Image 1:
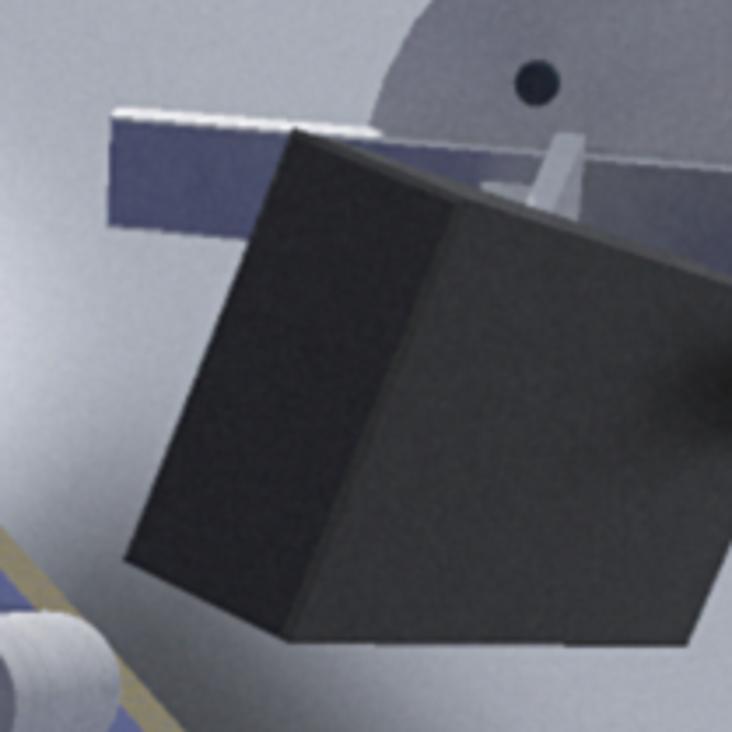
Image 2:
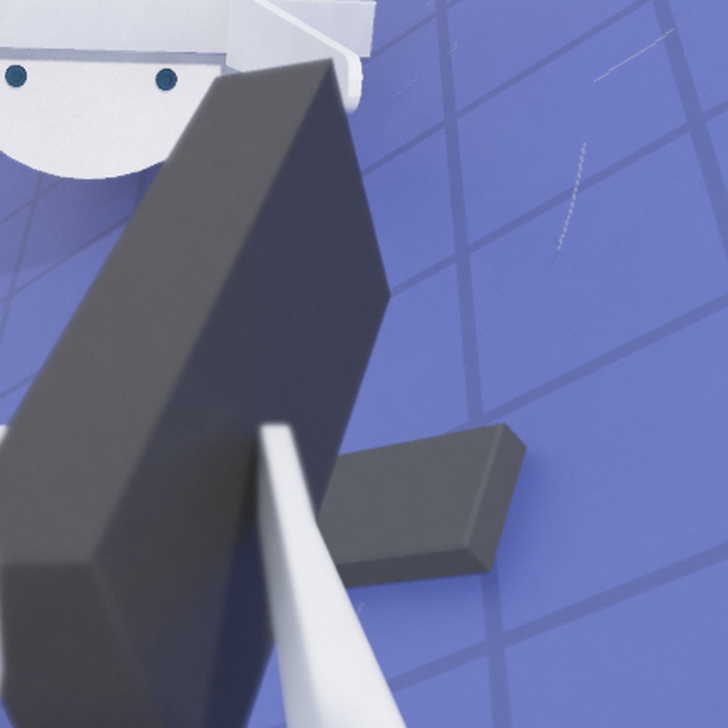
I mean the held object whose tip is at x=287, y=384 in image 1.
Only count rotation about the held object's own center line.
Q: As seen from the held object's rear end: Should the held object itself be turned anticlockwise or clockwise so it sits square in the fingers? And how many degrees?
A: 18 degrees clockwise
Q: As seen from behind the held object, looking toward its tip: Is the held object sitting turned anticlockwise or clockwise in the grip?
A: Anticlockwise
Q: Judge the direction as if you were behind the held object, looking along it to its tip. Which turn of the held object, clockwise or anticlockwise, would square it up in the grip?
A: Clockwise
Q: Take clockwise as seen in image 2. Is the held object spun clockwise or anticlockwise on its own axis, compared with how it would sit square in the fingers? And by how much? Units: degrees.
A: 18 degrees anticlockwise
